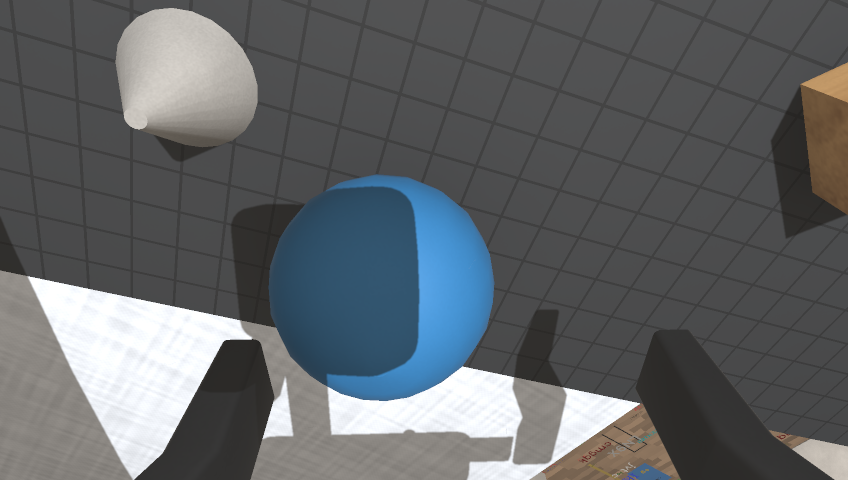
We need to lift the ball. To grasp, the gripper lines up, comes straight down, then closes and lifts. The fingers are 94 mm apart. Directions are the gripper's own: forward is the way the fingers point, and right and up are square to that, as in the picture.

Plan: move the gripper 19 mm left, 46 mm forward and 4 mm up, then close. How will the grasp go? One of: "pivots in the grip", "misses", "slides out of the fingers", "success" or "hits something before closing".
success

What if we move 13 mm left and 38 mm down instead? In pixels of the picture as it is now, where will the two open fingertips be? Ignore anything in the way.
[245, 464] and [567, 456]

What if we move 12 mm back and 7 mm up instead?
[249, 390] and [672, 379]

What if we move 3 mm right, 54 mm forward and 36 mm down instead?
[327, 330] and [572, 324]

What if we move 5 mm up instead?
[264, 357] and [648, 348]

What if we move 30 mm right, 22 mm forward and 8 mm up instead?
[390, 289] and [723, 282]
